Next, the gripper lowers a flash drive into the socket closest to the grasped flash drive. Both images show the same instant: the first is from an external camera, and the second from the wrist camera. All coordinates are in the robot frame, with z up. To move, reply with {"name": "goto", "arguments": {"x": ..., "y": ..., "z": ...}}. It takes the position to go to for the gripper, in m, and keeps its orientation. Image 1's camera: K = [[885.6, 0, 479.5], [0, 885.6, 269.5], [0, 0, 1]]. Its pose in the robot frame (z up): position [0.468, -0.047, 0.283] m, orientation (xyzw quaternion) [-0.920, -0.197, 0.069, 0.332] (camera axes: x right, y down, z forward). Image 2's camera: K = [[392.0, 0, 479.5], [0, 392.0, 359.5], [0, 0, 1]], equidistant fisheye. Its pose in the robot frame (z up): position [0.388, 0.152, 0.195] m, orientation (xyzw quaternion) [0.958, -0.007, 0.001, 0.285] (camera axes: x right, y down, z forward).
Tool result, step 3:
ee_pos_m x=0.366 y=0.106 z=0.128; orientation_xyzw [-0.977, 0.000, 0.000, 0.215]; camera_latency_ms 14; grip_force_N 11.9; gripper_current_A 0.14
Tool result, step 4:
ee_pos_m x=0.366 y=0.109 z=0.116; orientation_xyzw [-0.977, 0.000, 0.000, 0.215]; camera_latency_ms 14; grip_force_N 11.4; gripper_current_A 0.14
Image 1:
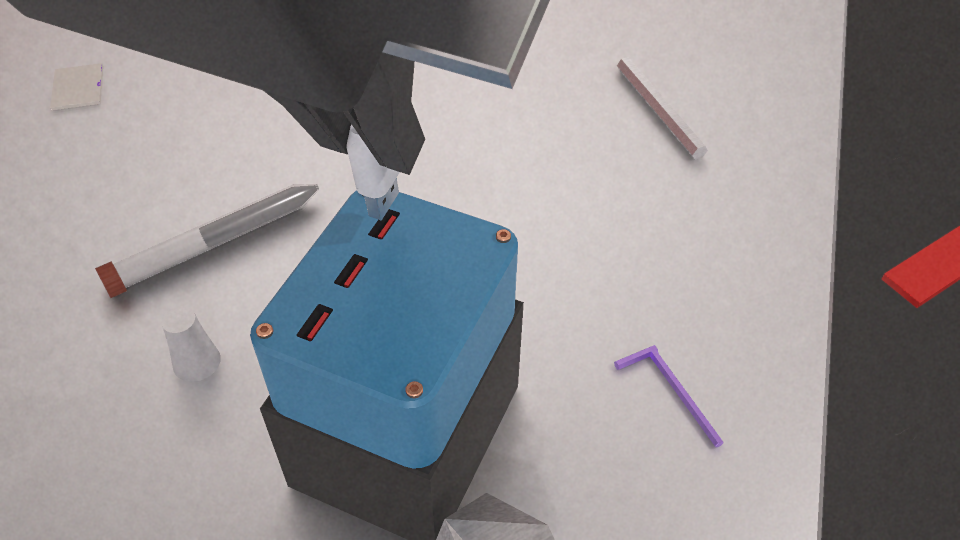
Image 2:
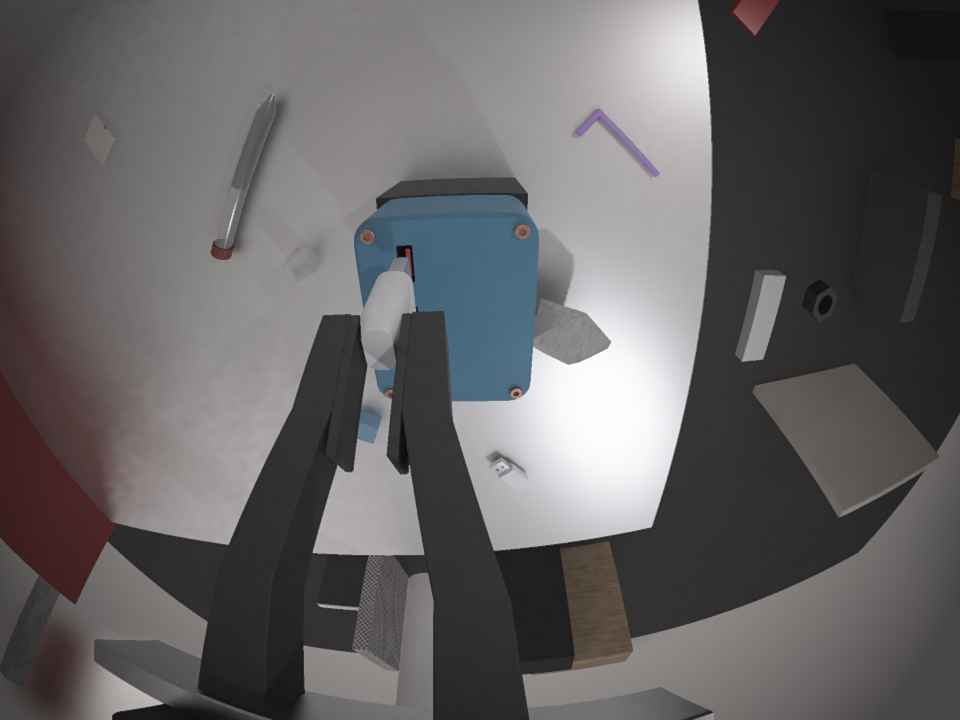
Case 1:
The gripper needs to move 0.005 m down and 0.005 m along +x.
{"name": "goto", "arguments": {"x": 0.371, "y": 0.109, "z": 0.111}}

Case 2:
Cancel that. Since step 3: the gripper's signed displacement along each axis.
x=0.000 y=0.003 z=-0.012
